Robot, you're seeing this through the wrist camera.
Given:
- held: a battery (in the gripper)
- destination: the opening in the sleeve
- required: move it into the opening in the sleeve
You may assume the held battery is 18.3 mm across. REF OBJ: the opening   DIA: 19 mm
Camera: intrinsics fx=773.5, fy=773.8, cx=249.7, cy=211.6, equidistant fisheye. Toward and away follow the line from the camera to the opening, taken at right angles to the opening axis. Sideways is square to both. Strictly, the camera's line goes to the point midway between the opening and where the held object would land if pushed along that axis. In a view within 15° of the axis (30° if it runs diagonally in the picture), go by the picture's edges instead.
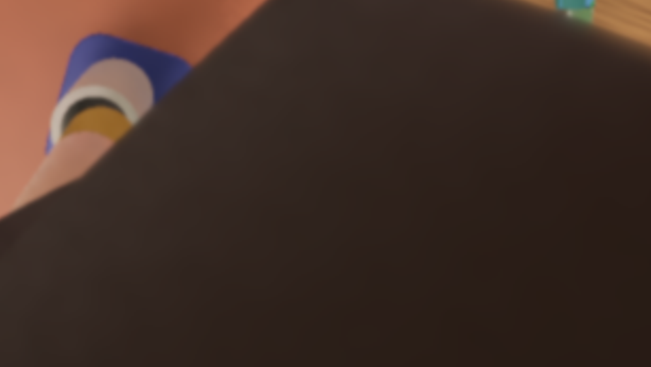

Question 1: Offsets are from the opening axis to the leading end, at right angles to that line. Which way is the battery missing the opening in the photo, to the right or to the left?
It's missing it to the right.

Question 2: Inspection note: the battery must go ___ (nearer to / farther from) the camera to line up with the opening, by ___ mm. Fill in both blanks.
Farther from, 4 mm
